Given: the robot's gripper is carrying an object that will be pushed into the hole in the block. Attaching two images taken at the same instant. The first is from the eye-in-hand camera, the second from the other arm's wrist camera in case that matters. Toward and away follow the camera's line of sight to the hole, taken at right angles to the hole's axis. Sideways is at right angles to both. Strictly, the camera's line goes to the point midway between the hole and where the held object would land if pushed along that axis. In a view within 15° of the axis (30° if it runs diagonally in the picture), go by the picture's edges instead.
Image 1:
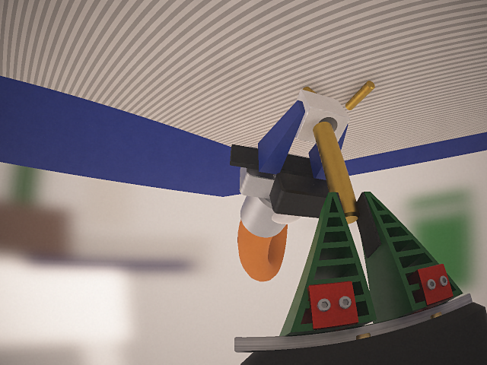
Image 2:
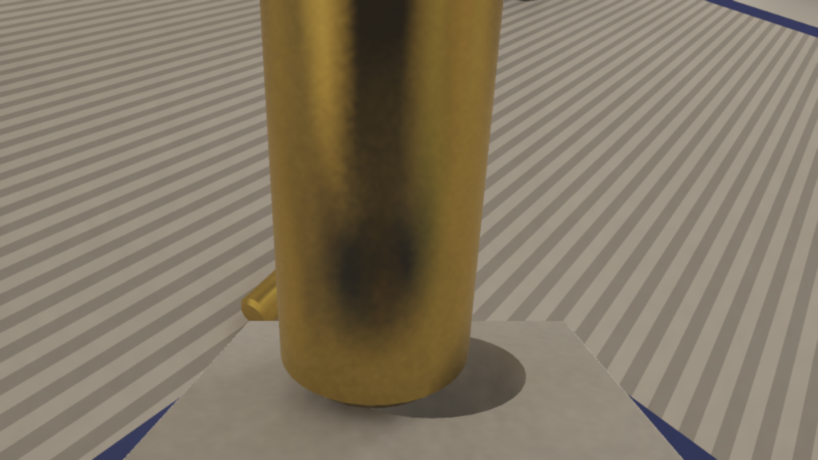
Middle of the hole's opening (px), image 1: [327, 126]
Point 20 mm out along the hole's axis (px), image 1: [335, 142]
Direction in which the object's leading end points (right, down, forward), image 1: [-0.02, -0.83, 0.56]
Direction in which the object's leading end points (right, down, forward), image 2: [-0.04, 0.93, 0.36]
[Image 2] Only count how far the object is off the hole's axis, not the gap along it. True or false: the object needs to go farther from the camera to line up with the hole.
True
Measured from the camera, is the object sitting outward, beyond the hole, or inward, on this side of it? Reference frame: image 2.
Inward
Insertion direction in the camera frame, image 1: [-0.02, -0.70, 0.71]
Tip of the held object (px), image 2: [375, 360]
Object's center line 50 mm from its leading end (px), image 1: [339, 186]
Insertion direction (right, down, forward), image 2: [0.00, 0.98, 0.18]
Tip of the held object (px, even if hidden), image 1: [322, 127]
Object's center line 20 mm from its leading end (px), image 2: [380, 99]
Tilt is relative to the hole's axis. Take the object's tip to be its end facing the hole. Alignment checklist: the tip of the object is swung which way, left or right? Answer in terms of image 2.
left
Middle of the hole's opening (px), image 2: [428, 367]
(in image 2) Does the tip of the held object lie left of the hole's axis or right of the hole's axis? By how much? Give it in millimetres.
Left, 4.3 mm
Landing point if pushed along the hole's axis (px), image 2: [375, 375]
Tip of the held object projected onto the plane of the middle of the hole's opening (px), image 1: [321, 126]
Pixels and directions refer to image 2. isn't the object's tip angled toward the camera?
no
